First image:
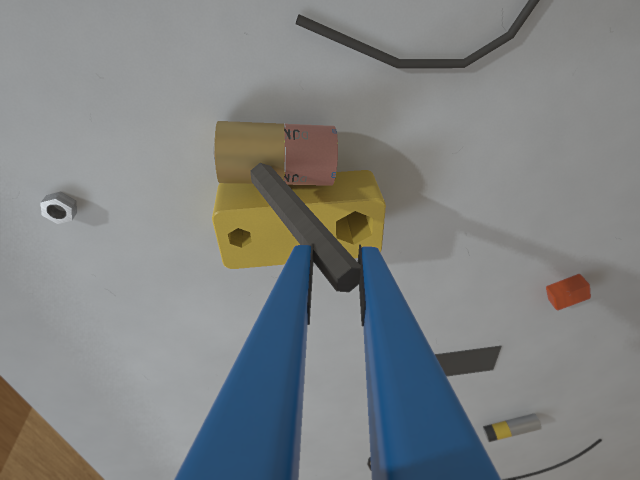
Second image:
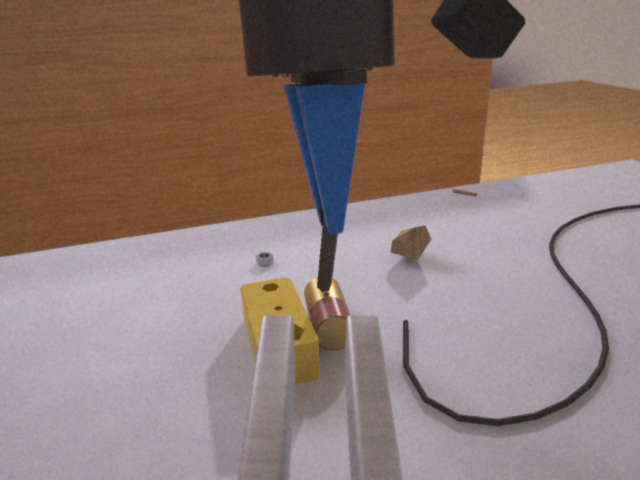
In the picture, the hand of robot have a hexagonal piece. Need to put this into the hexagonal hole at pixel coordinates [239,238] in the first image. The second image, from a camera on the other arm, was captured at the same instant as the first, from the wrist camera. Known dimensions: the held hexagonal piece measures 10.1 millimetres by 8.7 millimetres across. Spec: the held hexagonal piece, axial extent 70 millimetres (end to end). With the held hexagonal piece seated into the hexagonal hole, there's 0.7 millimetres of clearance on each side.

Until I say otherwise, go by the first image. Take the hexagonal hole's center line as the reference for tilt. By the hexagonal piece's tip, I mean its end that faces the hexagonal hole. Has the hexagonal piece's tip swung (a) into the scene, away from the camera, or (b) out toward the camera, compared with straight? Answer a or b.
a

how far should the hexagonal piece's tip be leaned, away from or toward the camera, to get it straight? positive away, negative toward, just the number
-4°

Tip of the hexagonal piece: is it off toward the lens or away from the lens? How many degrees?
Away from the lens, 4°

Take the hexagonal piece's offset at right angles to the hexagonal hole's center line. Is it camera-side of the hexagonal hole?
Yes.

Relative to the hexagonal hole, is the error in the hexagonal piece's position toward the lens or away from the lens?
Toward the lens

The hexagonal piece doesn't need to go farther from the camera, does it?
Yes, it does.

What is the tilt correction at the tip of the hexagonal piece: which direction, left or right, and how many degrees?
Right, 22°

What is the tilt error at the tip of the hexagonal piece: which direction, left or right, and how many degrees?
Left, 22°

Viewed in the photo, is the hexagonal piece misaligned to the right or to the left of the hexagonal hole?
Right

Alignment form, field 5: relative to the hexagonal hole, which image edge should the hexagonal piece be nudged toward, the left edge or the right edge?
Left edge
